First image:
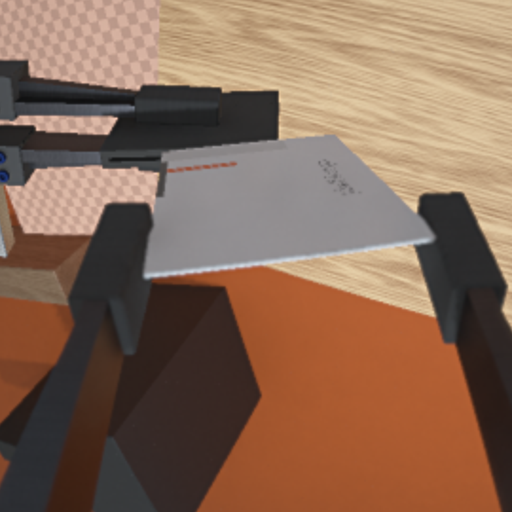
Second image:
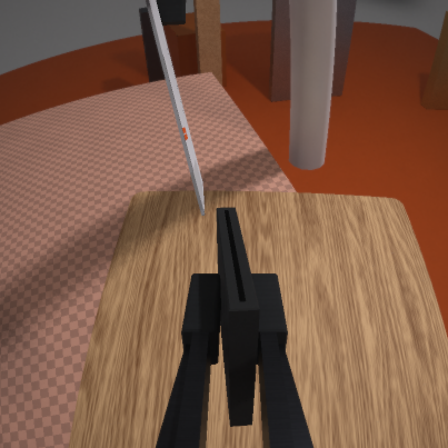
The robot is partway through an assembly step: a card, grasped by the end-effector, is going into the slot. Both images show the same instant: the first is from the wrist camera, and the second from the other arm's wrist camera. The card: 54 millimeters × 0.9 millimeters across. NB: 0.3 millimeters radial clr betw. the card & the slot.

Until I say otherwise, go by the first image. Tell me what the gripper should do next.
Tilt the card's rear end 5° left and 14° farther from the camera, pivoting on its tip. Move the card 19 mm left and 14 mm farther from the camera. Then slide it straight in.
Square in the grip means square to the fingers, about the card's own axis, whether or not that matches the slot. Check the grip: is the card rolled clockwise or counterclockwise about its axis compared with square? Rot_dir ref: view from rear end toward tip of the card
Counterclockwise
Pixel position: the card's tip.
[249, 143]
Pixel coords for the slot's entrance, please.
[187, 157]
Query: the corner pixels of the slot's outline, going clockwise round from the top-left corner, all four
[110, 157], [266, 153], [266, 157], [111, 161]
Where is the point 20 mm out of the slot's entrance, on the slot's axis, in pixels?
[177, 188]
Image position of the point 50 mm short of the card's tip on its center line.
[270, 194]
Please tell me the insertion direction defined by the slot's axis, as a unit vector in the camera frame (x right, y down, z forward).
[-0.01, -0.49, 0.87]
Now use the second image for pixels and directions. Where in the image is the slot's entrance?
[232, 245]
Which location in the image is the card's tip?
[202, 196]
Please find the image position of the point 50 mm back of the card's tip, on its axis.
[165, 54]
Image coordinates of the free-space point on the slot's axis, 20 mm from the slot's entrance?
[232, 181]
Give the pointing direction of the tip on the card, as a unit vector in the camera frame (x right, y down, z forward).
[0.23, 0.89, 0.40]
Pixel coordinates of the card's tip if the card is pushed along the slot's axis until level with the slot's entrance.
[203, 217]
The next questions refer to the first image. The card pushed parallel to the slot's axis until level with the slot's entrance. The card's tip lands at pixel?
[250, 132]
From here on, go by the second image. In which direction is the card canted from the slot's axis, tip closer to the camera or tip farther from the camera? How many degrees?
Closer, 9°
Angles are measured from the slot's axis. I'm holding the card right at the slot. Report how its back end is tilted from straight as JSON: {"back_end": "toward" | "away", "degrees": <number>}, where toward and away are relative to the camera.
{"back_end": "away", "degrees": 9}
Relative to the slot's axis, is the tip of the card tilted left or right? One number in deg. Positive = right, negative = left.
13
